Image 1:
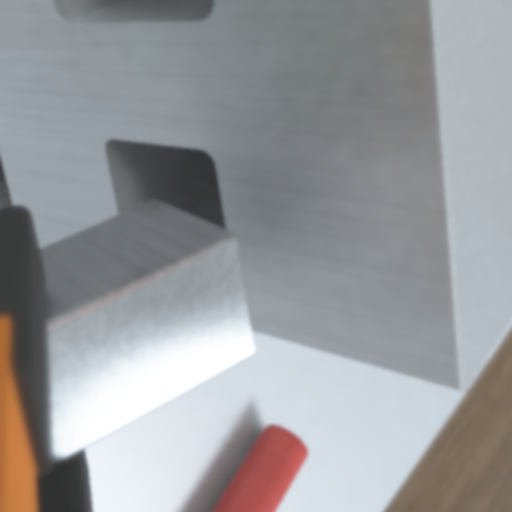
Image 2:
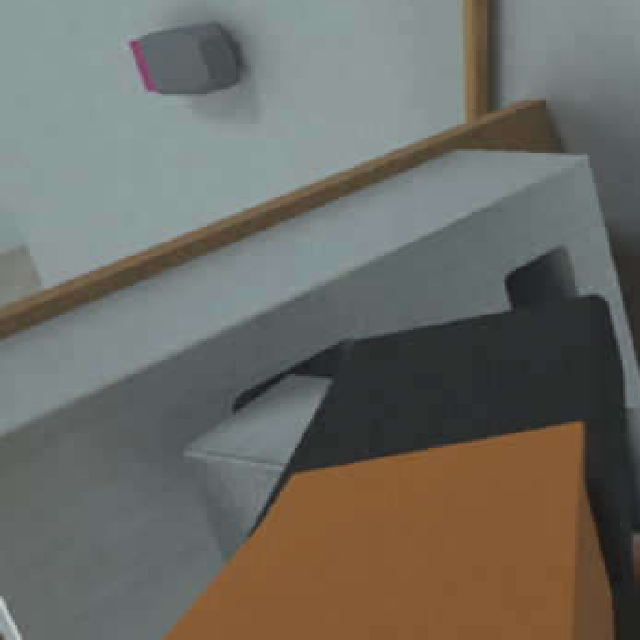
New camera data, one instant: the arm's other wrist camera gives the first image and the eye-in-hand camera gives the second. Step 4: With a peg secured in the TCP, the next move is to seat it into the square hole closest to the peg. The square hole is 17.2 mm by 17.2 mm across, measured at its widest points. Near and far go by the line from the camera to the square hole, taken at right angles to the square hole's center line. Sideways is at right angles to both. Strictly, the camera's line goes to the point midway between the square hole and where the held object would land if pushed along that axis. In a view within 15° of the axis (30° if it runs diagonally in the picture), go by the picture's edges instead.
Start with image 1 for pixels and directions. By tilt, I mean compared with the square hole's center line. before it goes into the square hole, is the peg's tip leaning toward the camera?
yes
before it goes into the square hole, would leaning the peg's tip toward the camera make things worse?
yes
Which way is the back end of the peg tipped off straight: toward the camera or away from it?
The back end is tipped away from the camera.
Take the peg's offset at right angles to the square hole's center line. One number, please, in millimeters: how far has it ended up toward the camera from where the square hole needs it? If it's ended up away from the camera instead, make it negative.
+6.1 mm
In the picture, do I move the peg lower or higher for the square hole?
Move it higher in the picture.
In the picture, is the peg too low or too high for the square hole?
It's too low in the picture.
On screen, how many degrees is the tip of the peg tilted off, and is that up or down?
12°, down
